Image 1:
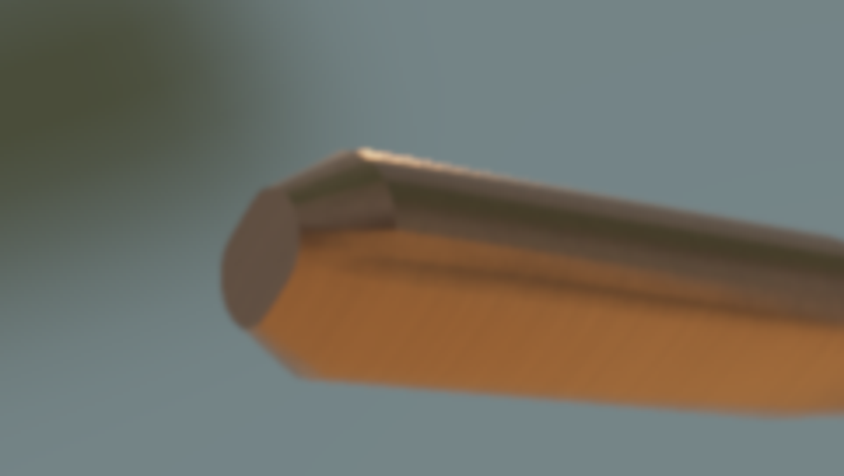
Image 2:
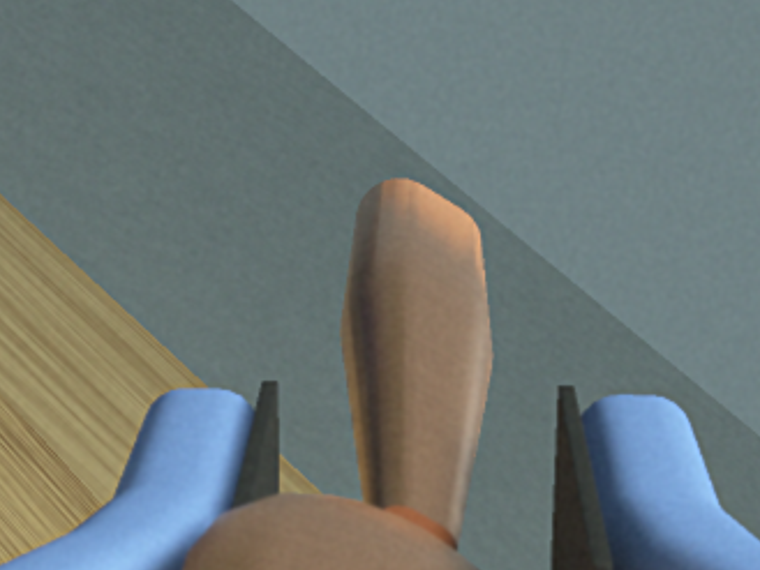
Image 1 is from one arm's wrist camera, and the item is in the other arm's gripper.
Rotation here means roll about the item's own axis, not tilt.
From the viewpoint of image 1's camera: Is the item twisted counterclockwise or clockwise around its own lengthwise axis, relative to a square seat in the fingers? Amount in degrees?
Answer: Counterclockwise, 32 degrees
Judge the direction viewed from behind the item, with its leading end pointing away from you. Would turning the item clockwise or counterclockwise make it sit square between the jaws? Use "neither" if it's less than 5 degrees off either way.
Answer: Counterclockwise
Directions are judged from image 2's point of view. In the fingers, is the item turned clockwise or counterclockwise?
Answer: Clockwise
